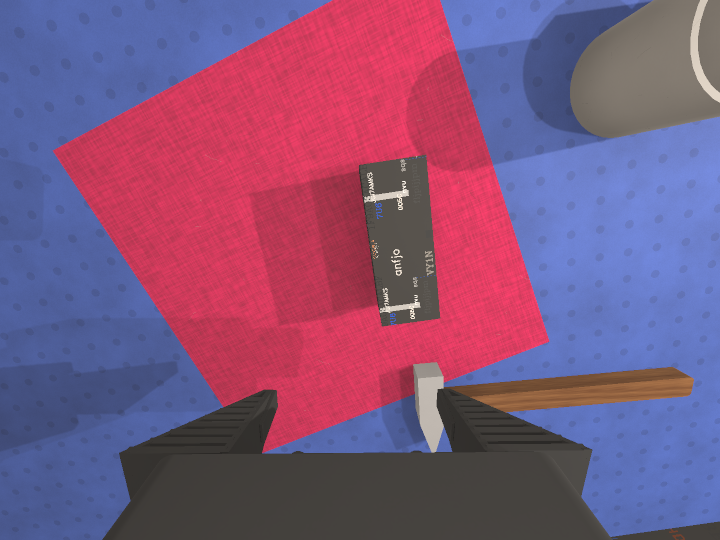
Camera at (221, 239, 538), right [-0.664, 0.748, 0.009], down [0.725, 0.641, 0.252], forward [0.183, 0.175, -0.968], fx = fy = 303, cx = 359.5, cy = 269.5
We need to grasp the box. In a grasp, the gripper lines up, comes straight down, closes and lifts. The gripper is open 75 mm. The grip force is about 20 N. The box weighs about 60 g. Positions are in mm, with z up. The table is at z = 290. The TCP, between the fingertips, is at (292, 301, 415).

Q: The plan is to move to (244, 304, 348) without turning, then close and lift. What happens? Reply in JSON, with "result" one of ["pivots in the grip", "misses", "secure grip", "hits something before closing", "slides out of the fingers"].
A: {"result": "misses"}

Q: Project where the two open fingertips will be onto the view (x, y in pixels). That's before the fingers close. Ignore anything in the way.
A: (351, 285) and (466, 285)

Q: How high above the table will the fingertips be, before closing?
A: 58 mm

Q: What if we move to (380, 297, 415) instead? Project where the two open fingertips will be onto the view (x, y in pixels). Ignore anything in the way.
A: (168, 503) and (312, 502)

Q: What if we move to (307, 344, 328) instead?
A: (337, 368) and (433, 368)
